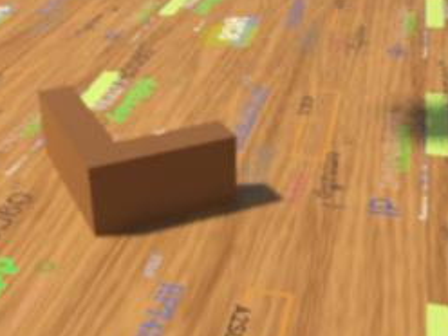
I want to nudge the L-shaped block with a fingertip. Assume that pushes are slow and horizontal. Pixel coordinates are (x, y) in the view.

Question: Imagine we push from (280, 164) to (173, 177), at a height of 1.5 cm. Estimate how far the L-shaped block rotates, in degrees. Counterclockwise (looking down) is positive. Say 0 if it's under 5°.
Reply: -18
